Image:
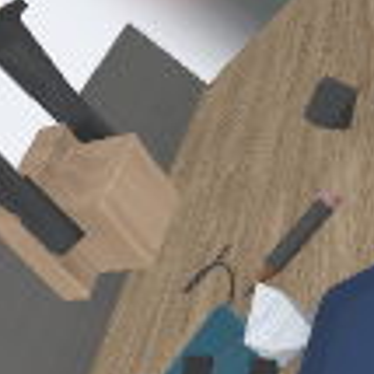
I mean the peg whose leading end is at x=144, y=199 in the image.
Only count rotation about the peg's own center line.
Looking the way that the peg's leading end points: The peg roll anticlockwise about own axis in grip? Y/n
No

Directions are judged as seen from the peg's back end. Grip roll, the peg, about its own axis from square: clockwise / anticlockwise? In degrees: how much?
Clockwise, 16°

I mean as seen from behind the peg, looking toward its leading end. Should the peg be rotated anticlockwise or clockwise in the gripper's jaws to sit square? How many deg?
Anticlockwise, 16°
